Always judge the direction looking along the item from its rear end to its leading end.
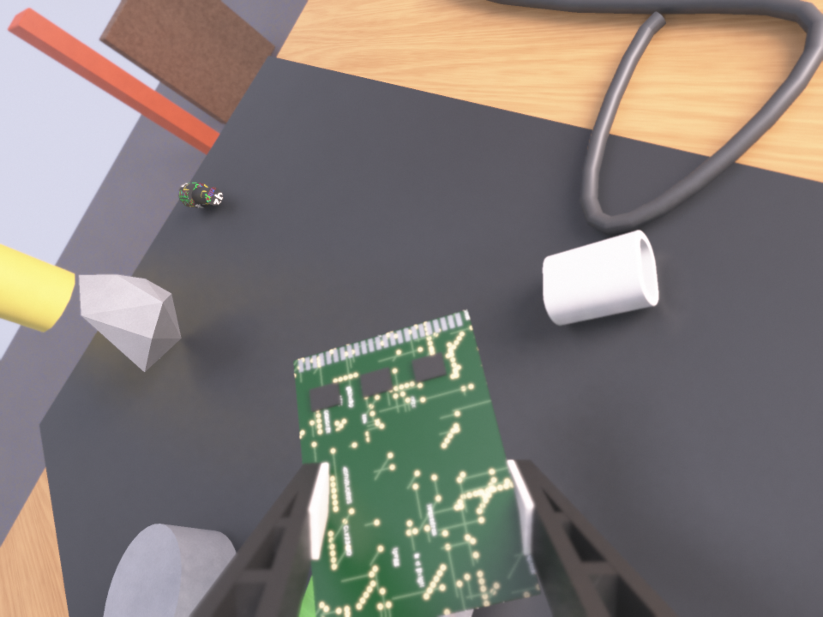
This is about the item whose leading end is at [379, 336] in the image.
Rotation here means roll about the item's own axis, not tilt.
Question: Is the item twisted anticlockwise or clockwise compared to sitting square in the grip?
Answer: Anticlockwise
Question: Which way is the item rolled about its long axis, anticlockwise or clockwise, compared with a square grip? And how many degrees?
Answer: Anticlockwise, 17°
